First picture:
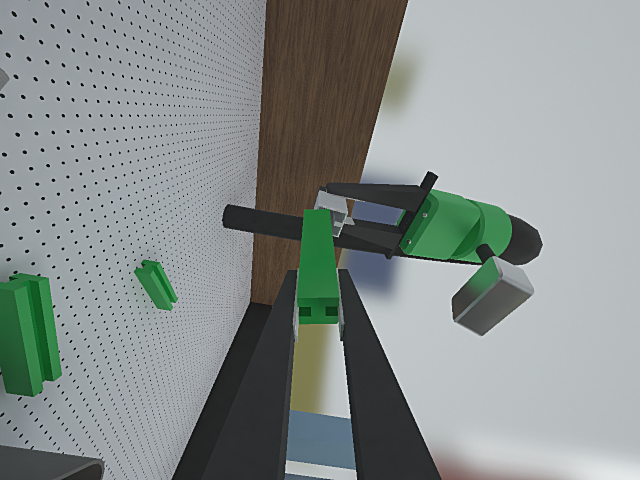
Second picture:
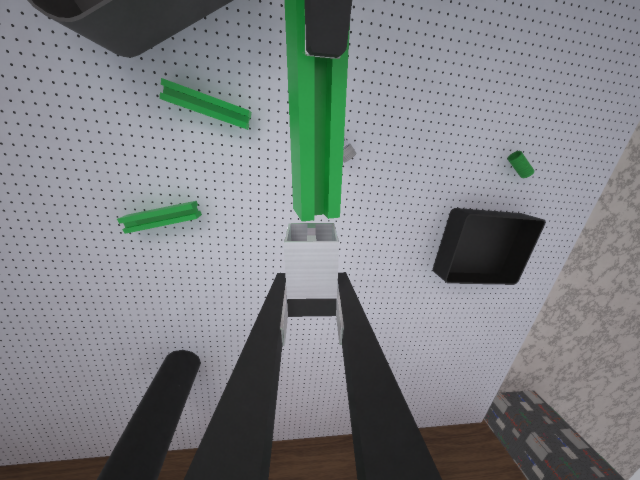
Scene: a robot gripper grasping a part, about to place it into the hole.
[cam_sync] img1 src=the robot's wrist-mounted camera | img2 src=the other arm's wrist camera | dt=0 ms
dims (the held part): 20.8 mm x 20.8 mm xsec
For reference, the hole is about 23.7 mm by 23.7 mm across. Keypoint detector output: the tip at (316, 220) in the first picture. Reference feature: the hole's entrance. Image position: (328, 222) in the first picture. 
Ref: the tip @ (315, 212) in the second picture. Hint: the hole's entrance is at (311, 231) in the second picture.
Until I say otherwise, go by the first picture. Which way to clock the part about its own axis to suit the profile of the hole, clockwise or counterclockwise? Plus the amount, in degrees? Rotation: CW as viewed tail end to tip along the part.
clockwise, 16 degrees
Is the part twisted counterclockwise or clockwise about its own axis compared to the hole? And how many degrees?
counterclockwise, 16 degrees
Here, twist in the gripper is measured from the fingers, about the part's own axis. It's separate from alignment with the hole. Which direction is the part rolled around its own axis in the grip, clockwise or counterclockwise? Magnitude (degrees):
0 degrees
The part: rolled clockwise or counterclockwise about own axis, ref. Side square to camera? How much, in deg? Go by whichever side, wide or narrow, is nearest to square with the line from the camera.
0 degrees
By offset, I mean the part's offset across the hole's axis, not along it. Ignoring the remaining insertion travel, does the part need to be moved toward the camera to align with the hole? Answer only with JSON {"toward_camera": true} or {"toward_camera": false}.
{"toward_camera": false}
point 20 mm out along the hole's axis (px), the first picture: (329, 234)
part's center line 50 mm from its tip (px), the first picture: (317, 257)
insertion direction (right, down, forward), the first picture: [0.02, -0.56, 0.83]
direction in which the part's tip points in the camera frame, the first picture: [-0.02, -0.57, 0.82]
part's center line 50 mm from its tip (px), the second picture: (315, 109)
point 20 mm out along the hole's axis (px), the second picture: (311, 193)
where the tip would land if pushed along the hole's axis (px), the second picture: (315, 224)
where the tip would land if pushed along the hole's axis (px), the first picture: (317, 216)
